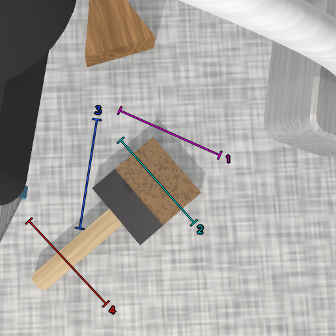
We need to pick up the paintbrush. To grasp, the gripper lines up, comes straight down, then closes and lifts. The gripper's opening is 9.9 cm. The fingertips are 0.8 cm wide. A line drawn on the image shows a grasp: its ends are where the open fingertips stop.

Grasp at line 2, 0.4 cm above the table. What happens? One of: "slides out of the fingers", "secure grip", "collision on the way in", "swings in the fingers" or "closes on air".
secure grip
